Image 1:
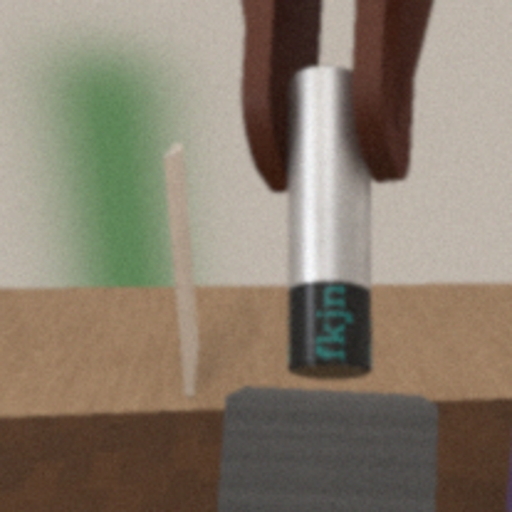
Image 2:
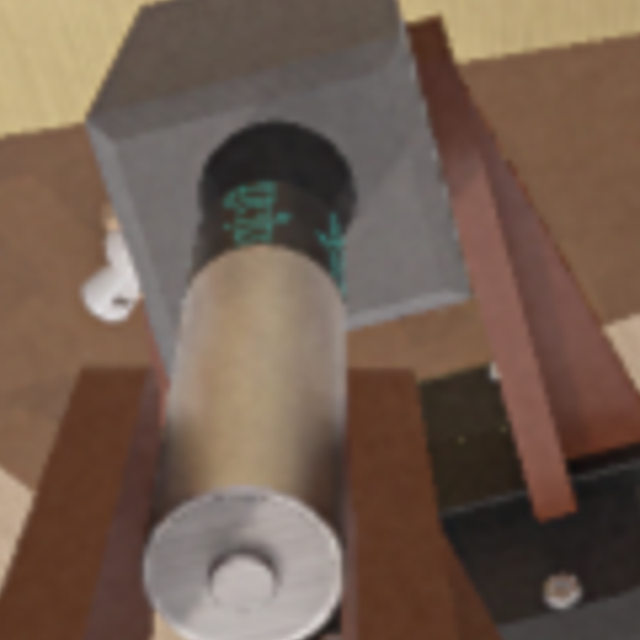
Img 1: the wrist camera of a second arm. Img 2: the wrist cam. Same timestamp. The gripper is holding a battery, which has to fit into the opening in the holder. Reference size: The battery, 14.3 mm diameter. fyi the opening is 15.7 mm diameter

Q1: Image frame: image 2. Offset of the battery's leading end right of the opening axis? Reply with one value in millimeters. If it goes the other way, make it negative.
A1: 0

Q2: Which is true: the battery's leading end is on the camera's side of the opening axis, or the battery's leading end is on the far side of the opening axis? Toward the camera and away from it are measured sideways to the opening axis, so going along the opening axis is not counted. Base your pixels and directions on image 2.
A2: far side

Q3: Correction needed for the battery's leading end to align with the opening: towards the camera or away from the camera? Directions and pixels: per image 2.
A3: towards

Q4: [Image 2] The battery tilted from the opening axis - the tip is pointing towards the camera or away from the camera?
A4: towards

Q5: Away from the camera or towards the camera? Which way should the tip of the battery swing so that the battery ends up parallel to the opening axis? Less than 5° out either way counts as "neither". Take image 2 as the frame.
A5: away
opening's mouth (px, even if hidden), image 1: [336, 415]
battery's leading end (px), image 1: [330, 372]
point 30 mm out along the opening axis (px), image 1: [344, 254]
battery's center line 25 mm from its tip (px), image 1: [329, 229]
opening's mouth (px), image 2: [277, 197]
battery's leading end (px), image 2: [269, 246]
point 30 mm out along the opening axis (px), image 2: [268, 306]
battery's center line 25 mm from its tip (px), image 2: [258, 385]
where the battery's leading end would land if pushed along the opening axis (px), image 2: [271, 224]
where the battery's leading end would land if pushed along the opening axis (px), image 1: [328, 410]

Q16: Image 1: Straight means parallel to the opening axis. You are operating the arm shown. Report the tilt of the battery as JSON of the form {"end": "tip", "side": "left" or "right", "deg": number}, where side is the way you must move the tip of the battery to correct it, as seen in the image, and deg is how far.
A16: {"end": "tip", "side": "left", "deg": 3}

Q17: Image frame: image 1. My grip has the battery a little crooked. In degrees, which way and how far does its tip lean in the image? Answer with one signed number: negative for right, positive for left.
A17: -3°
